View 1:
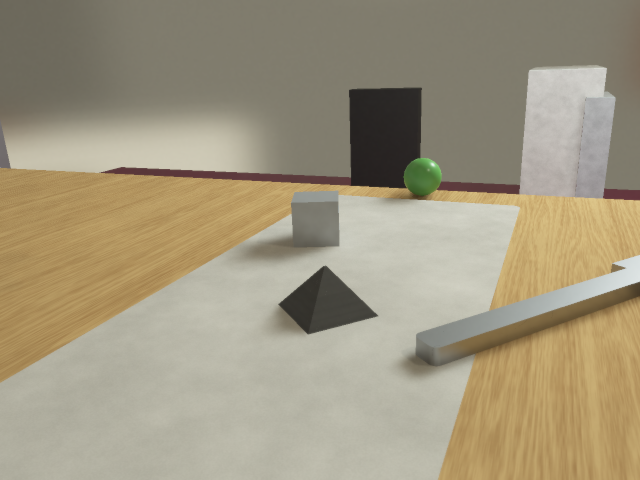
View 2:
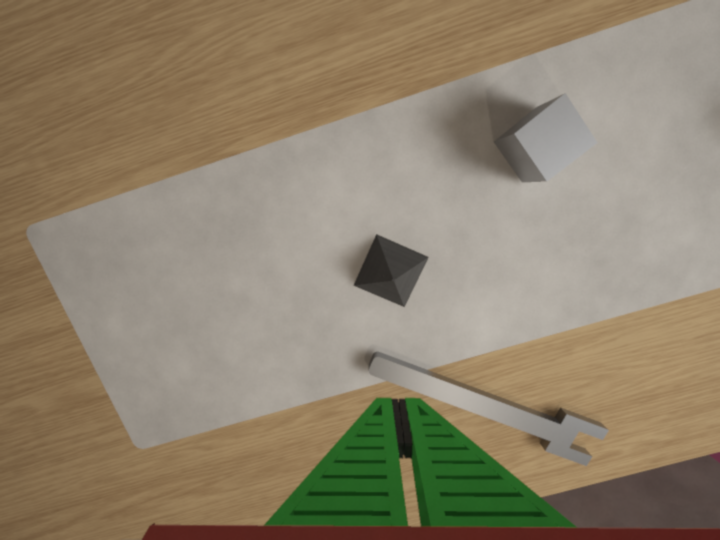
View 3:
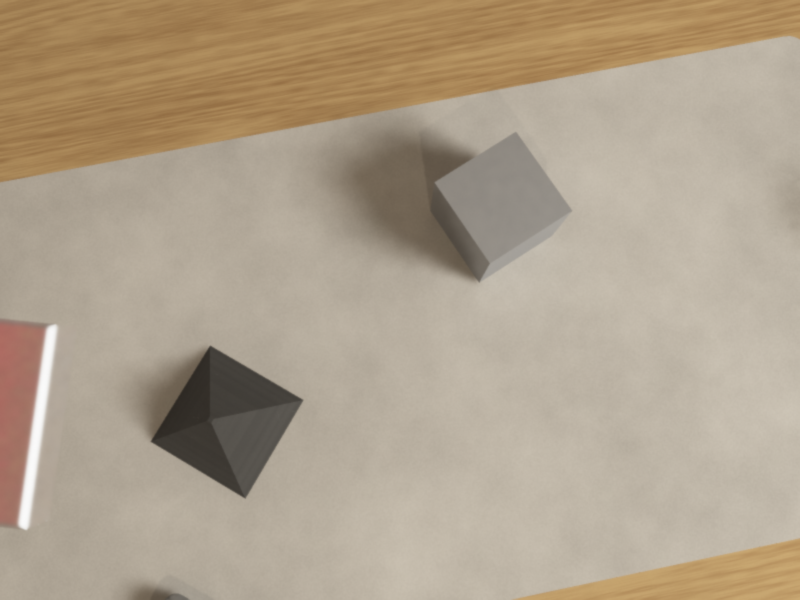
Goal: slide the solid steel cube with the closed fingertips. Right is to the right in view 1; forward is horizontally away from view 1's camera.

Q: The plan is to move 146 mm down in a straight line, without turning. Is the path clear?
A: Yes.
